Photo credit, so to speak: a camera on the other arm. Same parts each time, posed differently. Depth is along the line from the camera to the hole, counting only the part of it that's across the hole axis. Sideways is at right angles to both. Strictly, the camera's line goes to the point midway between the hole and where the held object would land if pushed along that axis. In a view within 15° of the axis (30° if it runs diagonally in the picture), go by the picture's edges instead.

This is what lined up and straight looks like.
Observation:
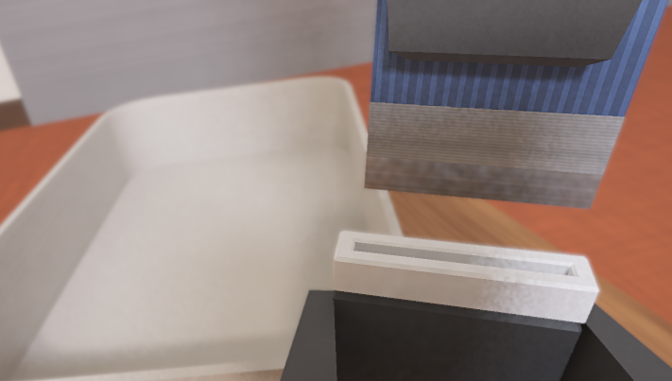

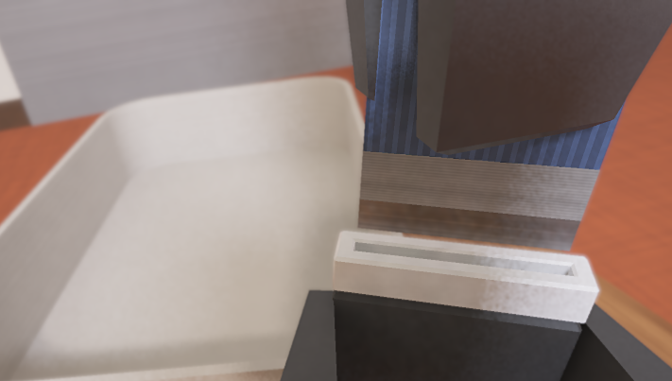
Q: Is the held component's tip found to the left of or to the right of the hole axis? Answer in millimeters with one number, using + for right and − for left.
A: -0.4

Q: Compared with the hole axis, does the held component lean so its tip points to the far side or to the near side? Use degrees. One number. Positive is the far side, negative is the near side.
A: 0

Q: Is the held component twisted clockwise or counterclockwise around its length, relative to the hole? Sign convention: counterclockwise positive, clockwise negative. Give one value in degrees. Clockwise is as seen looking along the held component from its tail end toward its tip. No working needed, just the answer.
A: 0

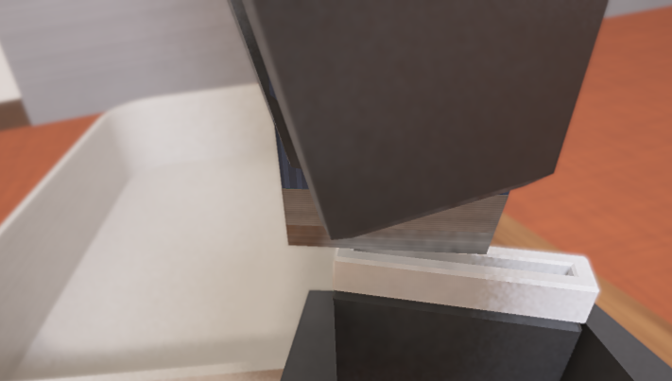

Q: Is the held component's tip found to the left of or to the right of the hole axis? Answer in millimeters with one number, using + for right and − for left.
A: -8.5

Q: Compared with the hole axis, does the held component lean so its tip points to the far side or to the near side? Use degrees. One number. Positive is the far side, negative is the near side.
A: +16

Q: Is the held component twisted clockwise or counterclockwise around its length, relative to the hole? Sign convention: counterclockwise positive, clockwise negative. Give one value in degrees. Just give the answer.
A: +6

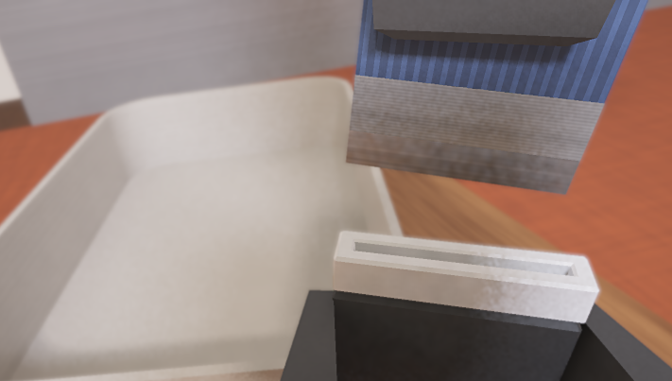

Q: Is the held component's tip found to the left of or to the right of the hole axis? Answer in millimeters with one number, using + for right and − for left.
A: -2.5

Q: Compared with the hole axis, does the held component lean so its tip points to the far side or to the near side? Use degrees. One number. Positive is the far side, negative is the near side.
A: +1

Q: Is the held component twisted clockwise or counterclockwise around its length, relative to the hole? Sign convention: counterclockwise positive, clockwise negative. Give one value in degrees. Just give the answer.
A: -1

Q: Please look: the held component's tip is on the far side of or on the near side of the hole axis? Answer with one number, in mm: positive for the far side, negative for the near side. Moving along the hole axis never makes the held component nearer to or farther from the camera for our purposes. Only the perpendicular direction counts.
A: +0.8

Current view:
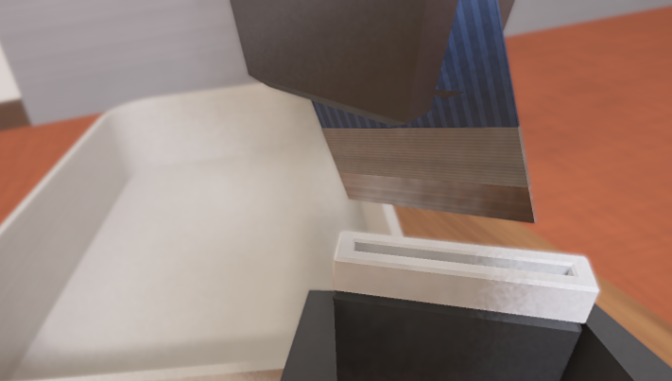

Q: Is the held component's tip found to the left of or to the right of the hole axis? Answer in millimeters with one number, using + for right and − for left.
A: -4.2

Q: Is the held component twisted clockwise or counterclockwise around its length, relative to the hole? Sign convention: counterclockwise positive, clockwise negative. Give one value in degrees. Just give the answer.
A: -31

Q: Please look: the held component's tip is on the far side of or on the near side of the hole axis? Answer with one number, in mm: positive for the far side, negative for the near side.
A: -1.5
